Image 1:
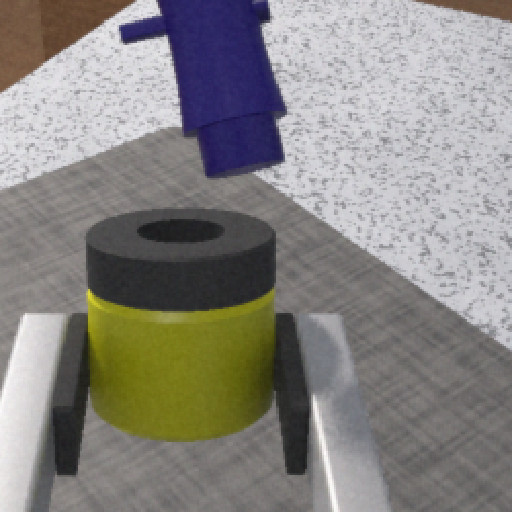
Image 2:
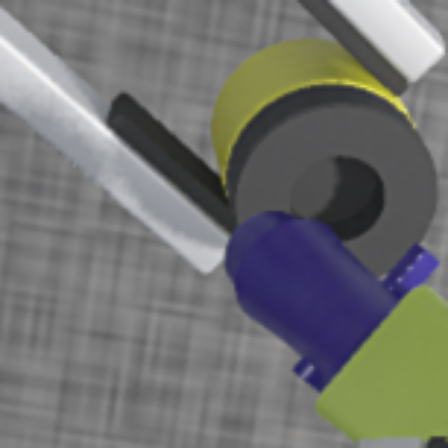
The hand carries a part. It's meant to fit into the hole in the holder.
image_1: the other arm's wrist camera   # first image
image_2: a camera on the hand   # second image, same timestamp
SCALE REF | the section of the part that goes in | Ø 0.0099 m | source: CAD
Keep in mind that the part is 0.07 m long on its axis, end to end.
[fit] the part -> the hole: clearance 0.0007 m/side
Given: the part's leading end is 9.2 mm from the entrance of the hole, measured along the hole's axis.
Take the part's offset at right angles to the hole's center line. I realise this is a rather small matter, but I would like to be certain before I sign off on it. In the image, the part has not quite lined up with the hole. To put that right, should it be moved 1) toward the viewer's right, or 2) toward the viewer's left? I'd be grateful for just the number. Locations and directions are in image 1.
2

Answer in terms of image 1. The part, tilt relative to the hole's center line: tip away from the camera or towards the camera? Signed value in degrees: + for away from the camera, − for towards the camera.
-19

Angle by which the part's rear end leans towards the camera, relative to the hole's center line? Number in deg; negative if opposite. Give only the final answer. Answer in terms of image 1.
-19

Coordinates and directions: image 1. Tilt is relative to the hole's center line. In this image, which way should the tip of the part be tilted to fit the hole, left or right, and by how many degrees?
Left, 13 degrees

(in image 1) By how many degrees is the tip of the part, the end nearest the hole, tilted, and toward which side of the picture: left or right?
13° to the right

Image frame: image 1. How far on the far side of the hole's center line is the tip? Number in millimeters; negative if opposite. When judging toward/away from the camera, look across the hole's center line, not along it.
-6

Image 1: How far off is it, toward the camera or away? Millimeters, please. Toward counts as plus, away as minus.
+6 mm
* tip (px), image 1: [245, 170]
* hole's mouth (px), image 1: [181, 230]
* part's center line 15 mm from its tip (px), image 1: [218, 49]
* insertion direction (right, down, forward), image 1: [0.00, 0.97, 0.25]
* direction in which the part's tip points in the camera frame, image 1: [0.22, 0.97, -0.07]
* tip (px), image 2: [262, 248]
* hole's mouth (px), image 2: [338, 199]
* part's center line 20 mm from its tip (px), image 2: [361, 336]
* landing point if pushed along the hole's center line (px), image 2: [251, 213]
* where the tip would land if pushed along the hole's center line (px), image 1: [245, 243]

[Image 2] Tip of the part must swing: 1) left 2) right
2
